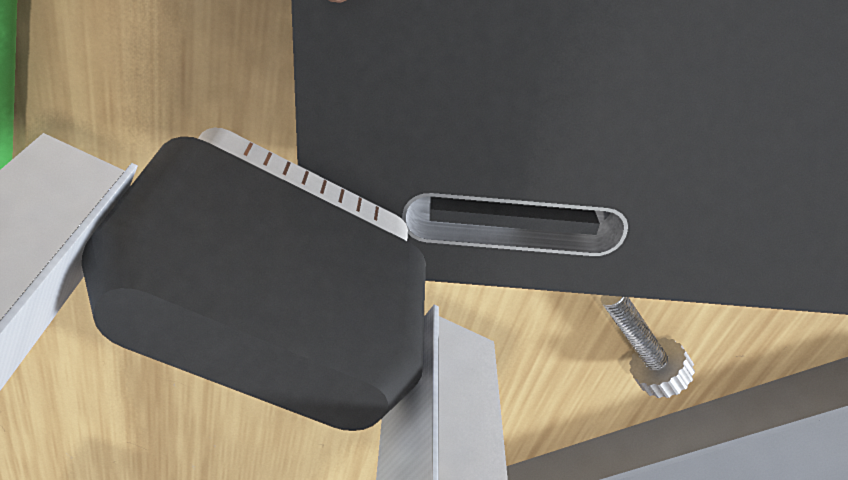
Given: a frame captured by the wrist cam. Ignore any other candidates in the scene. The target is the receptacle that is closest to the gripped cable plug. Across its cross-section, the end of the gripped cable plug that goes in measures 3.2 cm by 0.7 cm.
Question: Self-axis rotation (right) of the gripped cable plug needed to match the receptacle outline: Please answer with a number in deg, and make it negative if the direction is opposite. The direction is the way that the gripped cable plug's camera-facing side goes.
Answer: -26
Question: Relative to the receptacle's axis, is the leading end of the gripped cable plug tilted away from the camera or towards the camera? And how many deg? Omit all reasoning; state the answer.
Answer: 0°
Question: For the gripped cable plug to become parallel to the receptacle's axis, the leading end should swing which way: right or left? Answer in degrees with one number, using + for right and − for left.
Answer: 0
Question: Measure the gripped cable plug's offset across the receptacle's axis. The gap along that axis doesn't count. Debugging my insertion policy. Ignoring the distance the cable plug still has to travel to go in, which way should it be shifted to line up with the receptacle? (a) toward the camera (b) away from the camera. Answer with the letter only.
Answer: b
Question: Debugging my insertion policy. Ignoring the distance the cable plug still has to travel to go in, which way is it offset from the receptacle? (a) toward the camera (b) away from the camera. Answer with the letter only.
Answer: a
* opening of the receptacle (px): (515, 225)
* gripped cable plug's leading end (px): (306, 192)
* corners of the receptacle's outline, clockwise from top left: (408, 194), (628, 213), (614, 254), (405, 237)
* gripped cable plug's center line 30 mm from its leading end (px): (255, 345)
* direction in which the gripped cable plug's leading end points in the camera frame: [0.02, -0.59, 0.81]
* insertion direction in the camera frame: [0.02, -0.59, 0.81]
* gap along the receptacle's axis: 0.2 cm
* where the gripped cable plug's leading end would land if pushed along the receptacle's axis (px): (308, 185)
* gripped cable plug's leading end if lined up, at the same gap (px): (516, 232)
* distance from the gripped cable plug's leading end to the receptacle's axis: 3.1 cm
